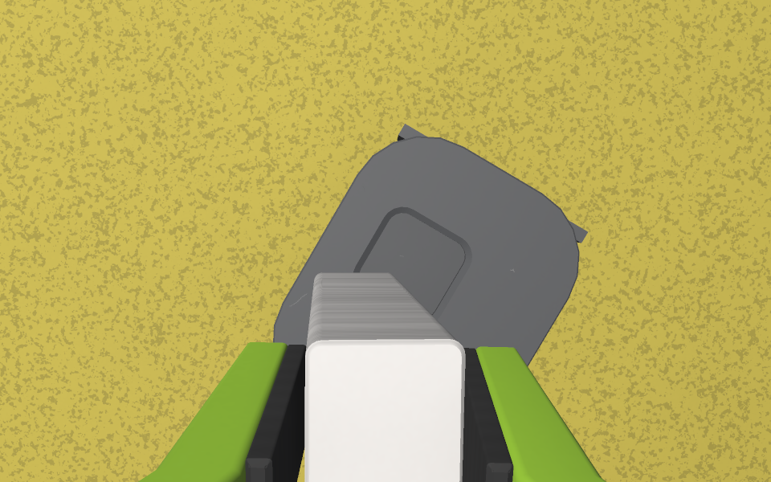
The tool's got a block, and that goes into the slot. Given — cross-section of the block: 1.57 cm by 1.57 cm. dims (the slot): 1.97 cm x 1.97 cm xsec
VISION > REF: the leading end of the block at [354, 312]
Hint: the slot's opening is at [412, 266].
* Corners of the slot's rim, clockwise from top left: [397, 207], [472, 251], [427, 325], [353, 282]
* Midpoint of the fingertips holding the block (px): [380, 391]
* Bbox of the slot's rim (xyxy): [353, 207, 472, 325]
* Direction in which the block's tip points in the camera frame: [-0.09, -0.05, 0.99]
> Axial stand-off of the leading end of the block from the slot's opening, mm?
Hard to tell when looking along the axis: roughly 13 to 29 mm. A look from the side would settle it.
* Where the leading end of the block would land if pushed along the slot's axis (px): [358, 296]
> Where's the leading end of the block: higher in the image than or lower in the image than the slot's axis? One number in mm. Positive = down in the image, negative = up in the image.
6.9
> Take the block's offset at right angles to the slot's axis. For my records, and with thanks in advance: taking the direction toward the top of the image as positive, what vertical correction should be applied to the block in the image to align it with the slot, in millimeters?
+6.9 mm
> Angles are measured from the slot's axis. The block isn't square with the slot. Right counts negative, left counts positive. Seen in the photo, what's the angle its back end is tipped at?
-4.9°
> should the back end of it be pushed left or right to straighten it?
left
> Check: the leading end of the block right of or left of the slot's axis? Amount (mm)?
Left, 12.3 mm
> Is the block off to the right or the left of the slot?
It's off to the left.
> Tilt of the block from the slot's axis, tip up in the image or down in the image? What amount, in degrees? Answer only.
Up, 0.2°
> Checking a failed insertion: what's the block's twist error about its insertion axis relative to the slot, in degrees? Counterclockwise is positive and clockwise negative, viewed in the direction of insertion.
29.8°
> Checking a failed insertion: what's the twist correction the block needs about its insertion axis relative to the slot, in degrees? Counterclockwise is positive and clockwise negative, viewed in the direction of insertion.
-29.8°
